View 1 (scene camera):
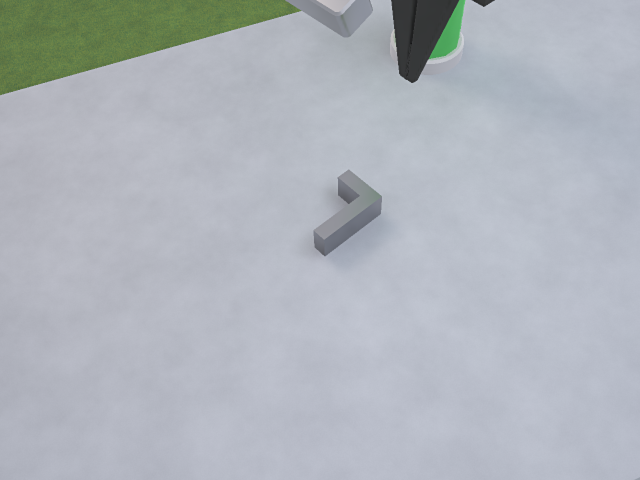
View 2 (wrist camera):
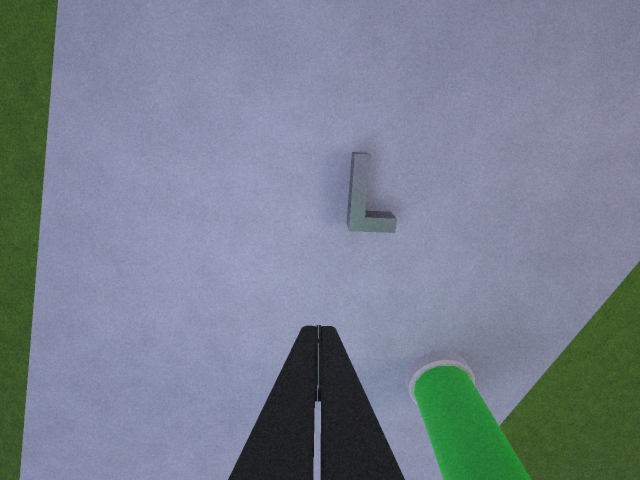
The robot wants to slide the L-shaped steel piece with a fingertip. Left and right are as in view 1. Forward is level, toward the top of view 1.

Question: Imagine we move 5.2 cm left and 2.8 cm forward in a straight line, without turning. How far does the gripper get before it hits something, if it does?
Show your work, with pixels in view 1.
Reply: Path of the gripper's tip: (408, 78) to (340, 55)
Height above the table: 21.6 cm to 21.6 cm
Nothing is in the way.
Answer: All the way
